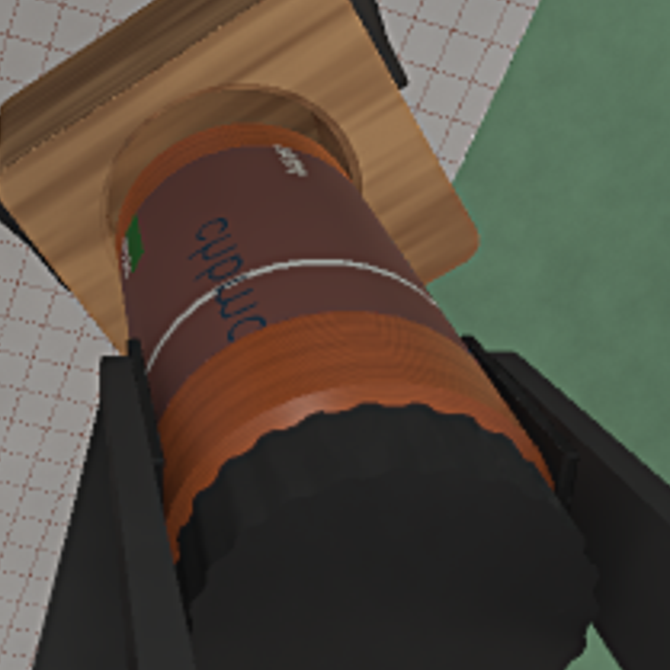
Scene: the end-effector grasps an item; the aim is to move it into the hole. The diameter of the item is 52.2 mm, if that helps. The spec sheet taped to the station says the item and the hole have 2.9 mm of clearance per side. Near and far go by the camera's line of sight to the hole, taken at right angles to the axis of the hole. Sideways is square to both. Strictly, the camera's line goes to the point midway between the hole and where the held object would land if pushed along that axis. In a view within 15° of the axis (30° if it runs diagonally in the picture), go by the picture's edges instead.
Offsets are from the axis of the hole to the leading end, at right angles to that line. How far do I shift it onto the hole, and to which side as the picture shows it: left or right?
1.3 mm to the right
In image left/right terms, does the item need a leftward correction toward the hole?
No
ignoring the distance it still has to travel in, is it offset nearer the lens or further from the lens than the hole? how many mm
nearer the lens, 3.6 mm
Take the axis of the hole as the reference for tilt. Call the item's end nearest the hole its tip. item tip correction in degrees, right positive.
-2.2
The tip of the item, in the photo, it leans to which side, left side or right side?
right
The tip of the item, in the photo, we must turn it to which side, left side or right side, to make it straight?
left
